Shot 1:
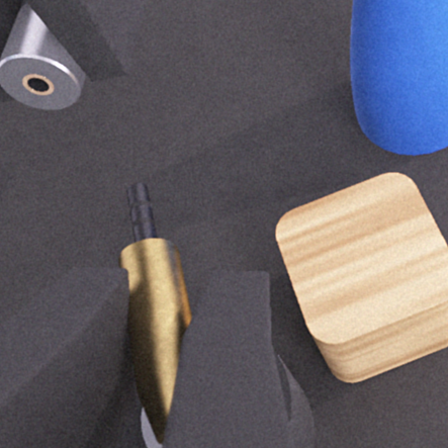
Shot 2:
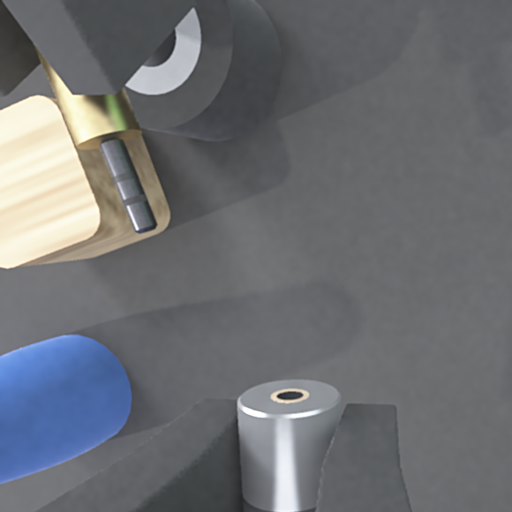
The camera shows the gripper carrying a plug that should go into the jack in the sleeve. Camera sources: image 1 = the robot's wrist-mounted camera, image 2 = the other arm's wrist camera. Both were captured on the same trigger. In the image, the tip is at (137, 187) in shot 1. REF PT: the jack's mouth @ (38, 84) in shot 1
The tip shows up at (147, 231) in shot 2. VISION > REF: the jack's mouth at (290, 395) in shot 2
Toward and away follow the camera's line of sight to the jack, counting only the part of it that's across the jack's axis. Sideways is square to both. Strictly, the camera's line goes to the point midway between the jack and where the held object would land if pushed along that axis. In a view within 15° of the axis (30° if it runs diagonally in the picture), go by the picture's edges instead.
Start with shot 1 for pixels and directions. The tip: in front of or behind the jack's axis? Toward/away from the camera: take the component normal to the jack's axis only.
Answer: In front

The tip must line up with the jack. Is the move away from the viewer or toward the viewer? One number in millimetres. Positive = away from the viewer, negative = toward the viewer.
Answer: 11

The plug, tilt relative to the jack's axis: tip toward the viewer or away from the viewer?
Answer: Away
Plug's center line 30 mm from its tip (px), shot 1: (165, 350)
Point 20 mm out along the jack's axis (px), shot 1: (8, 172)
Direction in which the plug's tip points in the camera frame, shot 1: [-0.27, -0.74, 0.62]
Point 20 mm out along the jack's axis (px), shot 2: (285, 264)
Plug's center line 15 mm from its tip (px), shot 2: (107, 132)
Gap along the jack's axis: 24 mm
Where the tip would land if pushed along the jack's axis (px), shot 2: (160, 378)
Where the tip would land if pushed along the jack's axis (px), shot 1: (159, 81)
